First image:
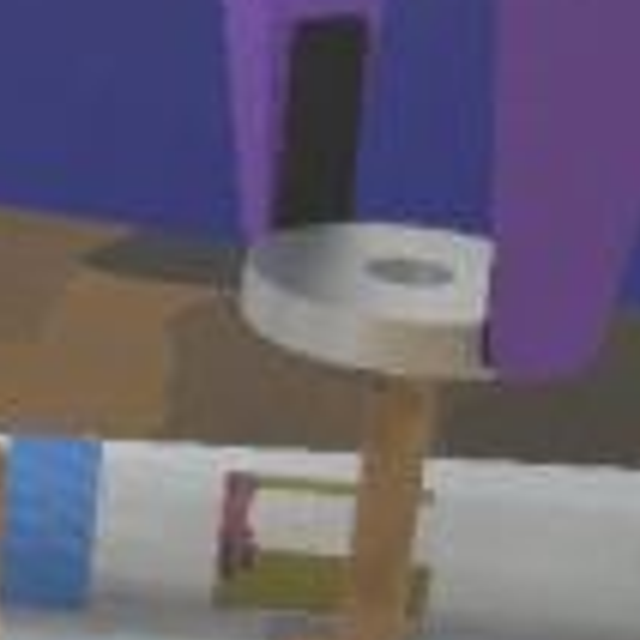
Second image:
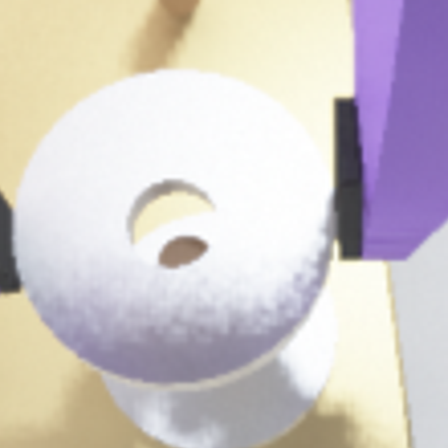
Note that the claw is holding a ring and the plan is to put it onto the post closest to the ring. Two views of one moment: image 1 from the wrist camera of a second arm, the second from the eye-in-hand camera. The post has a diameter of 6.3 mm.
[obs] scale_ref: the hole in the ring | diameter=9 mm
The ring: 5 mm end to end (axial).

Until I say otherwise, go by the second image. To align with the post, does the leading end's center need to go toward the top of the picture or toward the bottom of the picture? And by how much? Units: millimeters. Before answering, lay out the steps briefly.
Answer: Leading end at [178, 236], post at [185, 262]
Gap along the axis ≈ 6.2 mm
Pushed straight on, it lands at [183, 251]
Its miss has a component of 10.5 px toward the top of the picture
Scale that way ≈ 9.31 px/mm
Offset = 10.5 / 9.31 = 1.1 mm
=> 1.1 mm down
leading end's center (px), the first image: [402, 324]
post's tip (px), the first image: [403, 382]
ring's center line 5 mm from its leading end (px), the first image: [409, 275]
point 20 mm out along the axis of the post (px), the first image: [429, 185]
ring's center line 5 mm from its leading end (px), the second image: [172, 224]
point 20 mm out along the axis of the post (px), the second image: [165, 211]
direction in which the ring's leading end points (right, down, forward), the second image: [0.02, 0.15, 0.99]
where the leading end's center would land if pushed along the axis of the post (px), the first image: [394, 384]
